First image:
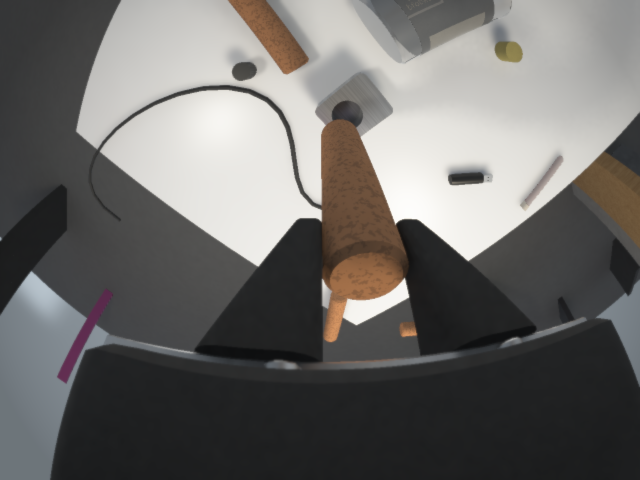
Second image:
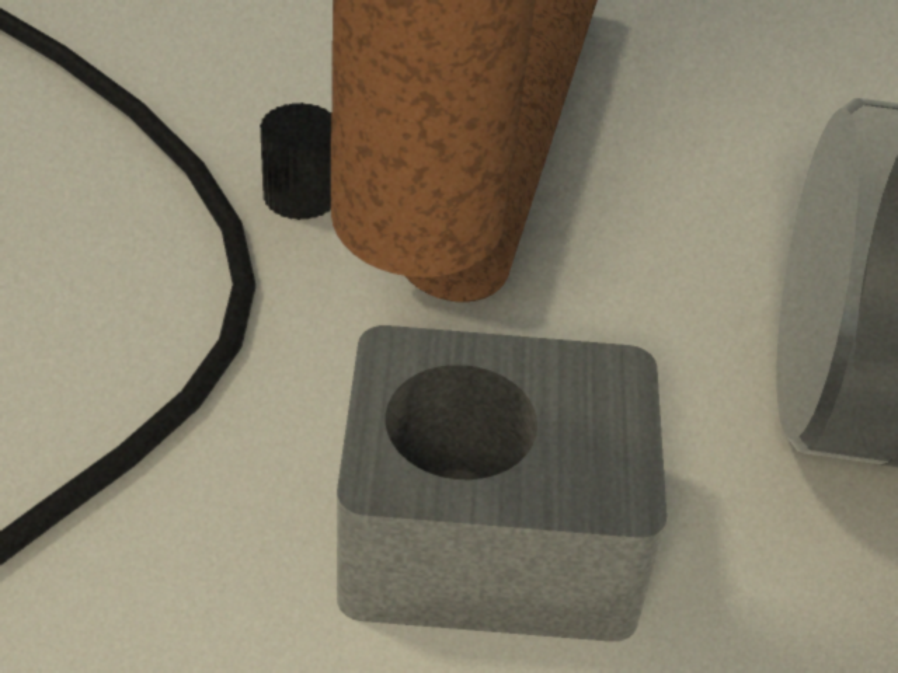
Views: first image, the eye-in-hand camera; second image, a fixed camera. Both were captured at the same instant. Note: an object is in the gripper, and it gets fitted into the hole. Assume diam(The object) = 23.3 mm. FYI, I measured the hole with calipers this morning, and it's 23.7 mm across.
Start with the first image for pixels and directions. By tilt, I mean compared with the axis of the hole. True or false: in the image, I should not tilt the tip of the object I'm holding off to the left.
True
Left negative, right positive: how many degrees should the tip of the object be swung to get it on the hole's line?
3°
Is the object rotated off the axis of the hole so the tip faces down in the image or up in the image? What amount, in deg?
up, 2°
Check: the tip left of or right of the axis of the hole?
left
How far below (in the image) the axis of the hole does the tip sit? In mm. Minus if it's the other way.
5.9
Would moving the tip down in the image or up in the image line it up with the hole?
up
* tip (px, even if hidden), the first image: [339, 136]
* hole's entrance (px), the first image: [347, 115]
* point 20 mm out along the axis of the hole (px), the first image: [348, 121]
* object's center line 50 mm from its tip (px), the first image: [347, 170]
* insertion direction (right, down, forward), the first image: [0.06, -0.63, 0.78]
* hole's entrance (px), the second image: [461, 420]
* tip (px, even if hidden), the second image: [417, 224]
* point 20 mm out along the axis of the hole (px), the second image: [470, 329]
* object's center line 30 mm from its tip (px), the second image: [430, 45]
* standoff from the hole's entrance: 39.5 mm
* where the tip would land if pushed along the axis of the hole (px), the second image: [406, 417]
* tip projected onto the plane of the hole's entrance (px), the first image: [339, 122]
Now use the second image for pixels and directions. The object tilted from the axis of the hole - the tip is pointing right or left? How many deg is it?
left, 1°
